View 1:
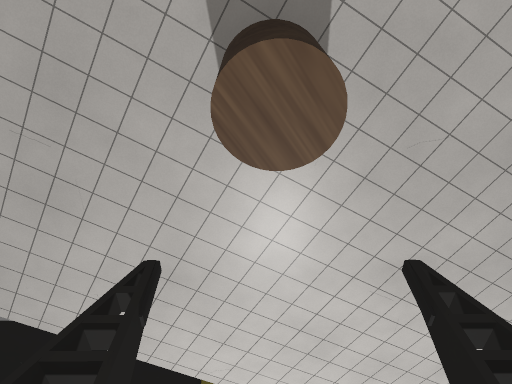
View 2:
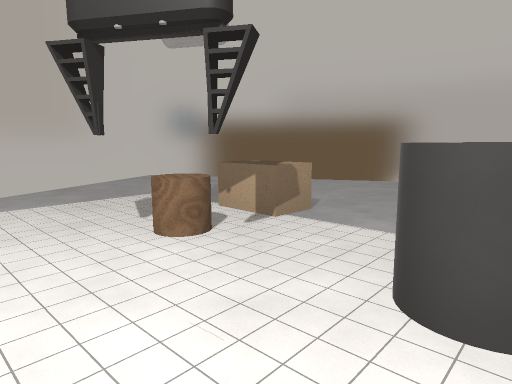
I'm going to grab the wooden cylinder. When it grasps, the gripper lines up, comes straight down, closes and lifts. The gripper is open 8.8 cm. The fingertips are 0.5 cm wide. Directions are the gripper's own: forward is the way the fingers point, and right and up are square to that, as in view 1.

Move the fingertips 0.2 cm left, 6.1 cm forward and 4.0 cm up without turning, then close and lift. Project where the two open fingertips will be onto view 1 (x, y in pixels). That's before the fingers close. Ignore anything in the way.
(173, 103) and (371, 103)

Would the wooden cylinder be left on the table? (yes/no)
no
